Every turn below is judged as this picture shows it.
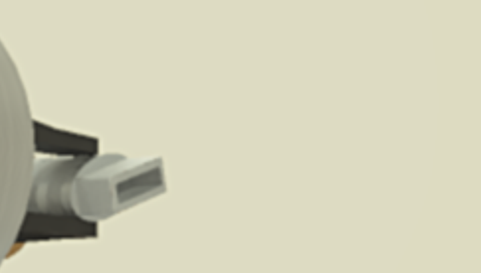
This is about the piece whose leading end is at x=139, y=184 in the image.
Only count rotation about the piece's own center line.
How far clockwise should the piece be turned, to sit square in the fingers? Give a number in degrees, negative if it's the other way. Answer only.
+16.5
